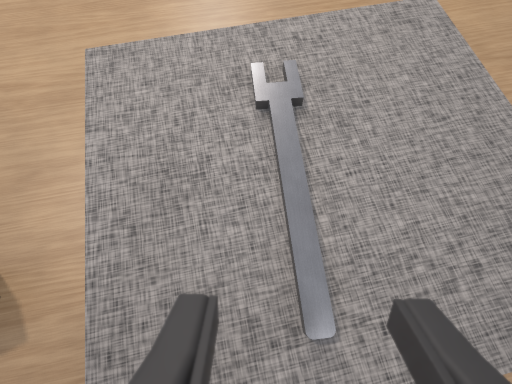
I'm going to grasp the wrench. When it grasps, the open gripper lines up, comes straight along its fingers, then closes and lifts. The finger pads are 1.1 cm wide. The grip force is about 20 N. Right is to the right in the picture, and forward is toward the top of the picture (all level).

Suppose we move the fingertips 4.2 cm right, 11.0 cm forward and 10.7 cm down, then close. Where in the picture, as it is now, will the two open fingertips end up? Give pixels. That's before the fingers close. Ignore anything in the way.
(292, 159) and (355, 161)

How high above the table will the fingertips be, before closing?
0.9 cm

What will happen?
A finger hits the wrench on the way in.

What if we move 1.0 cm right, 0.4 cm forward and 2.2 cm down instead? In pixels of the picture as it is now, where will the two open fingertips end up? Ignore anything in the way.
(252, 295) and (388, 298)

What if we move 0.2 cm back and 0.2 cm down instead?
(218, 317) and (388, 320)
